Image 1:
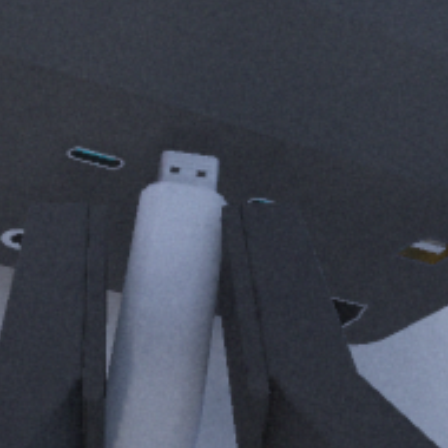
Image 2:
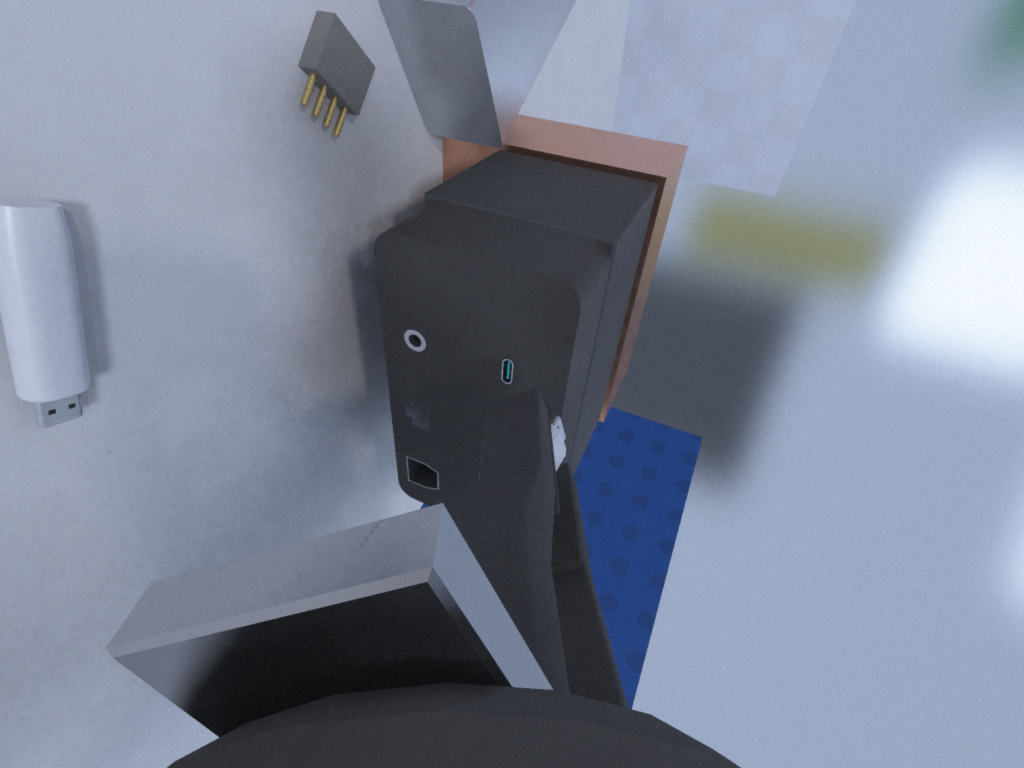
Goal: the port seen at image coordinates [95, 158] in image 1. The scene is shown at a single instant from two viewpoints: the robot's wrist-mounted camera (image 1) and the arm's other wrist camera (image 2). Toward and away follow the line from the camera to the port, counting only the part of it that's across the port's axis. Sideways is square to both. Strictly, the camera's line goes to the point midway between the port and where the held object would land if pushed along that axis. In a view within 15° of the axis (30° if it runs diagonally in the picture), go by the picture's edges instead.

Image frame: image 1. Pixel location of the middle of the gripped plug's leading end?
(190, 157)

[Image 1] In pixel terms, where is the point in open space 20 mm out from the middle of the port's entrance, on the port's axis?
(88, 273)

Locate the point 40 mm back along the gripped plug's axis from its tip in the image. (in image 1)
(148, 435)

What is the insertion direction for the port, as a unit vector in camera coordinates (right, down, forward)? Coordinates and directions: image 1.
[0.04, -0.83, 0.55]

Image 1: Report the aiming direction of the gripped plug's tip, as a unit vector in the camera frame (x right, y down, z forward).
[0.17, -0.79, 0.59]

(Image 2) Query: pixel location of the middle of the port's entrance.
(507, 371)

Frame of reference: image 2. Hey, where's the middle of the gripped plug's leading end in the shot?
(559, 427)

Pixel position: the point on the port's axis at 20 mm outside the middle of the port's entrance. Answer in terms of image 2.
(477, 411)

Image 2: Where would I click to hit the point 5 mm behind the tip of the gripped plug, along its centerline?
(553, 437)

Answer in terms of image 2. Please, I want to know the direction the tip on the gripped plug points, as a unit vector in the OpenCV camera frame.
[0.40, -0.45, 0.80]

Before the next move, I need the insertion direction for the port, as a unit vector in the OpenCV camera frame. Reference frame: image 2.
[0.40, -0.57, 0.72]

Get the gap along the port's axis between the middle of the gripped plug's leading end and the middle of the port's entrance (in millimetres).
10 mm

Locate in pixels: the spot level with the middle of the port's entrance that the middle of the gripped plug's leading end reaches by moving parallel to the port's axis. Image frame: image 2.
(570, 407)

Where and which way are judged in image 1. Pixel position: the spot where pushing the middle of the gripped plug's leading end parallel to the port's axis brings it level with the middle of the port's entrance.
(190, 101)

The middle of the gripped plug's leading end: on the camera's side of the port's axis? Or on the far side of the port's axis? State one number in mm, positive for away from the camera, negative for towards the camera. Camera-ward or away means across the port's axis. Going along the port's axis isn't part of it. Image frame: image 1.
-17

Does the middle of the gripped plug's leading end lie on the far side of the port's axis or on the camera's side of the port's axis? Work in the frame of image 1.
Camera's side

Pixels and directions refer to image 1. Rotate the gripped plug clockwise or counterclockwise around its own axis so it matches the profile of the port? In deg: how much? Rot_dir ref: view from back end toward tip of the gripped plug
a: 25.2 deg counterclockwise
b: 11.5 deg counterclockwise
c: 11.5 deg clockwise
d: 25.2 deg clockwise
d

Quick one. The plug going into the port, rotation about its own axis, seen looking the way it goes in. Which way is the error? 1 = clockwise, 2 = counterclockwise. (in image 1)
2

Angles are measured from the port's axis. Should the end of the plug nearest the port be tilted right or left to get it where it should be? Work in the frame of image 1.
left

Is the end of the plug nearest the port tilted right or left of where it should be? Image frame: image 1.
right

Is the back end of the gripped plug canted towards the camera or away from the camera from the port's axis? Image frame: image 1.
Towards

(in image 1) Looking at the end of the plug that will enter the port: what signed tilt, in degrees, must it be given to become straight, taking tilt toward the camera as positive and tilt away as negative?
3.1°
